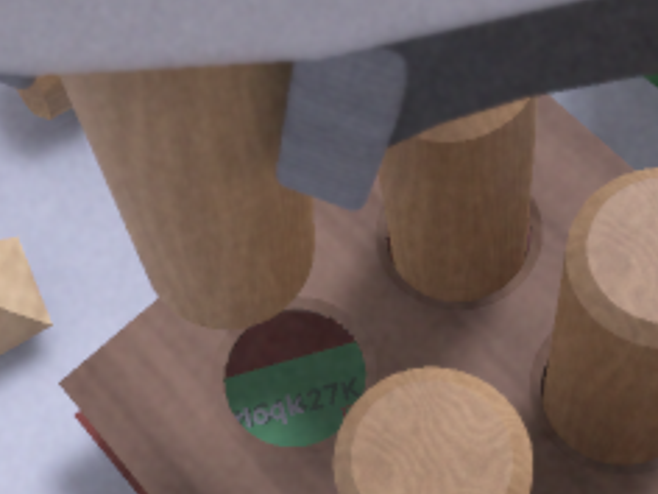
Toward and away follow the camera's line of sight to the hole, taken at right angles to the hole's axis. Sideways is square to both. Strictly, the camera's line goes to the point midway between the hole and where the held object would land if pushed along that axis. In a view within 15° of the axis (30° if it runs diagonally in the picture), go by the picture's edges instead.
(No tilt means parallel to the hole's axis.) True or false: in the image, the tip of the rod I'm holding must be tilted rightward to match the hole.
True

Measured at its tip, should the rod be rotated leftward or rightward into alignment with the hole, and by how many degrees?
Rightward, 4°

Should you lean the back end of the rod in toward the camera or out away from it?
away

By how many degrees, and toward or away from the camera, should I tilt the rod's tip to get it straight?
5 degrees, toward the camera.

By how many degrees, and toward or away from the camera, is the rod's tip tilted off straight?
5 degrees, away from the camera.

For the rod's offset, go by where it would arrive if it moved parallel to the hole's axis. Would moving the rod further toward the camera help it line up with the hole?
Yes

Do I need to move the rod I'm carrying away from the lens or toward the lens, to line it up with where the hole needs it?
I need to move it toward the lens.

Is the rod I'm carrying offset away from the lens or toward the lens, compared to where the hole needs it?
It's offset away from the lens.
